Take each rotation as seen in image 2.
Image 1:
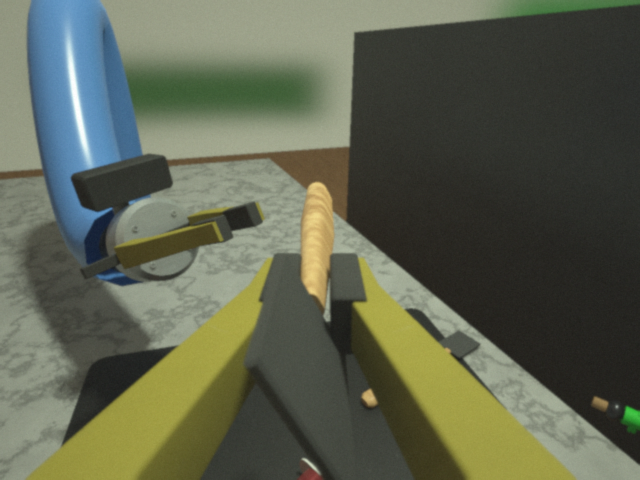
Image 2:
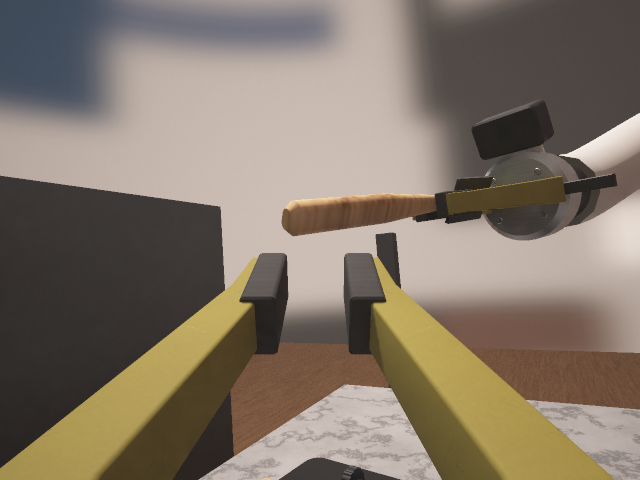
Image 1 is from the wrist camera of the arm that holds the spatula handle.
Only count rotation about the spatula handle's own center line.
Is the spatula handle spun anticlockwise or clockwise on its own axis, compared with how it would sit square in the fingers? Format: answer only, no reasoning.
Clockwise

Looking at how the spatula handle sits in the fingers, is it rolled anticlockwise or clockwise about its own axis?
Clockwise
